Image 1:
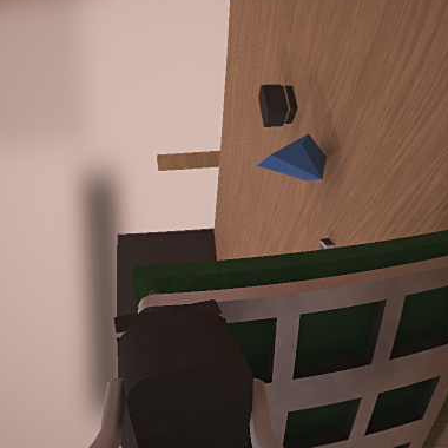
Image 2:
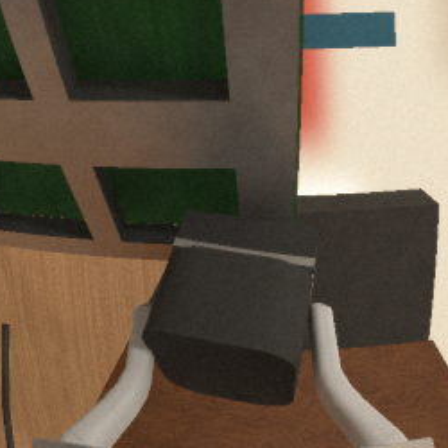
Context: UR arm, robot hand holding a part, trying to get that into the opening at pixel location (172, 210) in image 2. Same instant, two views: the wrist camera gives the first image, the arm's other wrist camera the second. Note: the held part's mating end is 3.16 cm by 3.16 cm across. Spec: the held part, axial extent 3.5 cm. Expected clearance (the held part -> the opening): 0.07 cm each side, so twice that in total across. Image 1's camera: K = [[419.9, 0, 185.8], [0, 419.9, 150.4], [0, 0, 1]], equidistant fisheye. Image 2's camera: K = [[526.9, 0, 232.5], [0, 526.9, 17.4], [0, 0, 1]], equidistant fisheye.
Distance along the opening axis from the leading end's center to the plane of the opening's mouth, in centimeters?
0.40 cm
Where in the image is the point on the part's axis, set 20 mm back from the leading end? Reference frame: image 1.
(182, 386)
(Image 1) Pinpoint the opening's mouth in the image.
(228, 357)
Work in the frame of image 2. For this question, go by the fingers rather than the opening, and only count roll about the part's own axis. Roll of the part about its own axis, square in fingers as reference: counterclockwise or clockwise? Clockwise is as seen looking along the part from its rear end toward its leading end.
Counterclockwise
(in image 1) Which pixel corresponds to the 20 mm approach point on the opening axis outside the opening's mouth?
(236, 399)
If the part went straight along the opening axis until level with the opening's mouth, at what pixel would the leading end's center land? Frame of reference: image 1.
(169, 336)
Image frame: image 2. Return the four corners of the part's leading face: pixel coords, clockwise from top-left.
(190, 209), (316, 226), (310, 284), (204, 268)
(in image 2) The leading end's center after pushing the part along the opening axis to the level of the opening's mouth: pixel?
(255, 237)
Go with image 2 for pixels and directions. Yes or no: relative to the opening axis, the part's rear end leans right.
No
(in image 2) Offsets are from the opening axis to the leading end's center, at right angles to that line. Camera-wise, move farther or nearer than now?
Nearer
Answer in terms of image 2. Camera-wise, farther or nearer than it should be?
Farther
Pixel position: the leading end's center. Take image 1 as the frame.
(169, 344)
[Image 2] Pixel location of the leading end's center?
(254, 250)
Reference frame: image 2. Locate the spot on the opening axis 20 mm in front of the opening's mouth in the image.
(162, 281)
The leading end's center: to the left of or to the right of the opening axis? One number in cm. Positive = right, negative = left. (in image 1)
-1.95
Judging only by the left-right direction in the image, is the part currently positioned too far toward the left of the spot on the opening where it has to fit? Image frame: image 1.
Yes
